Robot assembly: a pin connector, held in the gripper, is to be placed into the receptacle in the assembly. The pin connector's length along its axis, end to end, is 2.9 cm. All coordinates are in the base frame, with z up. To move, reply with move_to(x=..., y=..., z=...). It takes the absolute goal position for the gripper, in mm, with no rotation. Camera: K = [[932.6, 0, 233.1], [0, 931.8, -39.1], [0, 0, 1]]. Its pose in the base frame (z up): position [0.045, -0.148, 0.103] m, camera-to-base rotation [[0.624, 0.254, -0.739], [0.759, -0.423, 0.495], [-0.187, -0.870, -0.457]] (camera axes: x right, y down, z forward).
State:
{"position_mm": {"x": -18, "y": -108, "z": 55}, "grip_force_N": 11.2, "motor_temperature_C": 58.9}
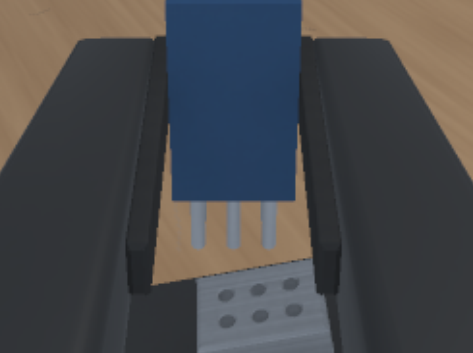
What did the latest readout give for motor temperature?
58.9 C

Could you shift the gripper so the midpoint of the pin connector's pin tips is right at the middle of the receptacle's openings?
move_to(x=-17, y=-108, z=45)
